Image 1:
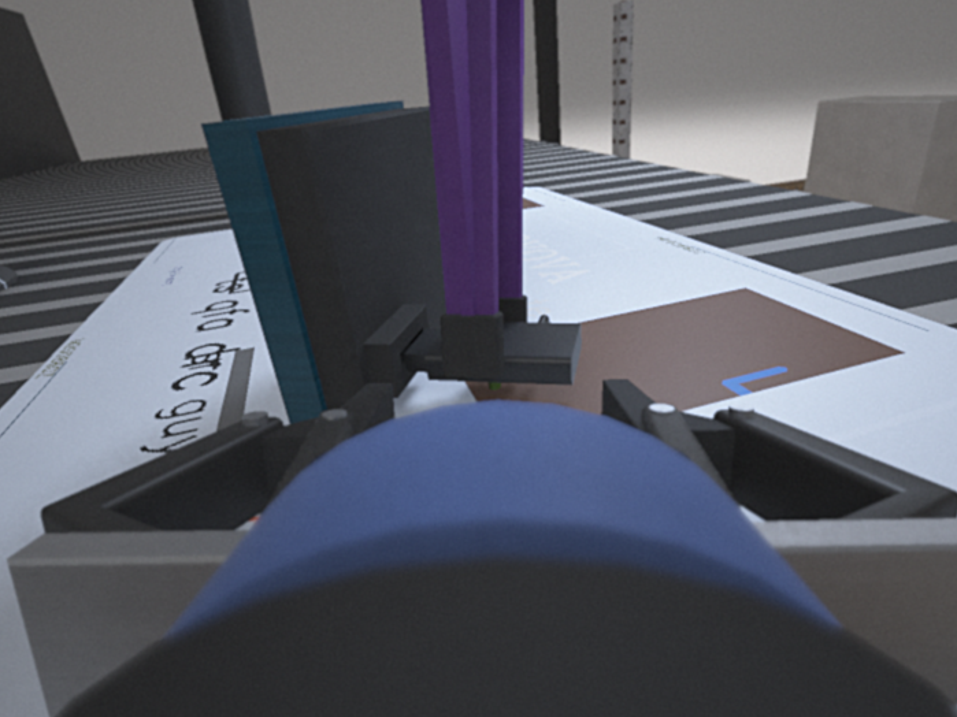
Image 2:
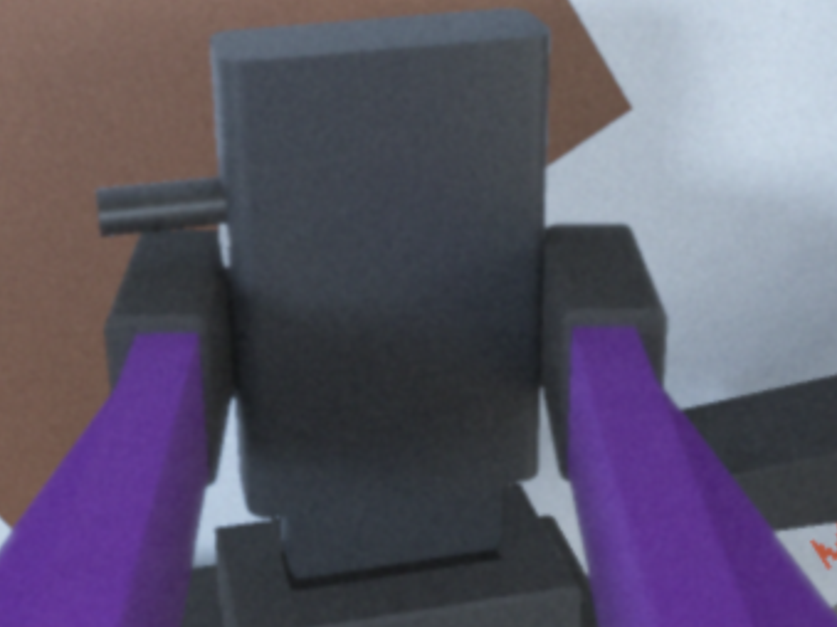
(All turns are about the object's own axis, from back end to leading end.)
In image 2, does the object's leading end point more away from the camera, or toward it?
Away
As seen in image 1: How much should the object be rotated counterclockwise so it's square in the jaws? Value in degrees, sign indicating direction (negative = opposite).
-13
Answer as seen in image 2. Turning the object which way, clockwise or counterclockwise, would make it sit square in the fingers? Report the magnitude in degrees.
13° clockwise
